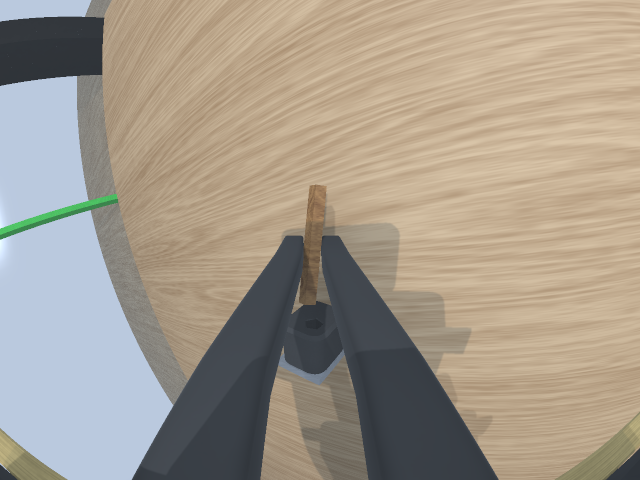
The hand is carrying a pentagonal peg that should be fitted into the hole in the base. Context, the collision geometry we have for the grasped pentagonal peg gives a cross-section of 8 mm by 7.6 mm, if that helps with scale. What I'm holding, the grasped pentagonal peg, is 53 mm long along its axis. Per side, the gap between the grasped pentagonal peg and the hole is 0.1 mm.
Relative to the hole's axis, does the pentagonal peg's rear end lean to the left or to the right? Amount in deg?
6 degrees right
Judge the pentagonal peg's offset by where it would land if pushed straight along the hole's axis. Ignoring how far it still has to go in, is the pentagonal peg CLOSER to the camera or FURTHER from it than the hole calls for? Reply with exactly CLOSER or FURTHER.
FURTHER
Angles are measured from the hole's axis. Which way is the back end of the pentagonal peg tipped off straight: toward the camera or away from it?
The back end is tipped away from the camera.
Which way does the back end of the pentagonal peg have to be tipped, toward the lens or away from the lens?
Toward the lens
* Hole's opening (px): (313, 323)
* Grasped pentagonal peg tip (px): (308, 303)
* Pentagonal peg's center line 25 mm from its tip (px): (313, 248)
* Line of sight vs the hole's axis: 53 degrees
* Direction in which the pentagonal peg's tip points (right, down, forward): [-0.09, 1.00, 0.02]
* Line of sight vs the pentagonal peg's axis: 76 degrees
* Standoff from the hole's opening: 10.4 mm
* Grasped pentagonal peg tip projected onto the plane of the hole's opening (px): (308, 321)
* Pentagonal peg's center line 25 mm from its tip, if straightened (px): (307, 252)
